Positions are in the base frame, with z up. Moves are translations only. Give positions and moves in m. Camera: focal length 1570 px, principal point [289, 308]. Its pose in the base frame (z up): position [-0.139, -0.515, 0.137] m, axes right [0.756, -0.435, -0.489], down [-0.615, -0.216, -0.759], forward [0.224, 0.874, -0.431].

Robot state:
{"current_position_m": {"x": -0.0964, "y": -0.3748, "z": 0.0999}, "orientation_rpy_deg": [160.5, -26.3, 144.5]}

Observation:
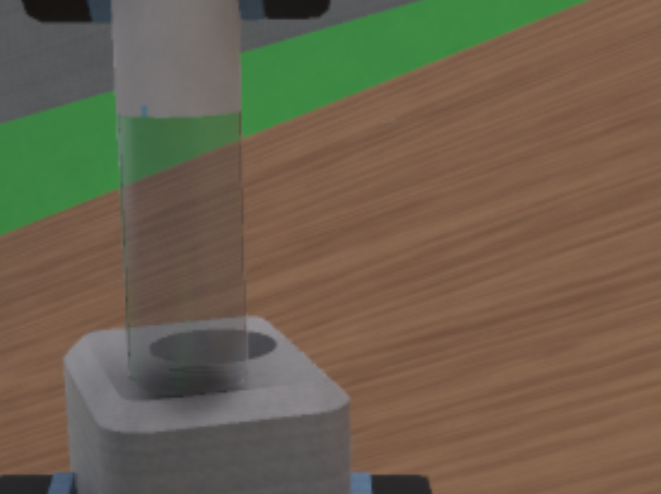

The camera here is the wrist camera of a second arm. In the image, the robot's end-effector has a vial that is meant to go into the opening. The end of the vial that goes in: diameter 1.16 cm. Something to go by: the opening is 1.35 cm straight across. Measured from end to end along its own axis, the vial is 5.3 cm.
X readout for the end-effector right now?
-0.0964 m

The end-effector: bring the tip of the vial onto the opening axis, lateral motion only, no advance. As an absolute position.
{"x": -0.0900, "y": -0.3634, "z": 0.0960}
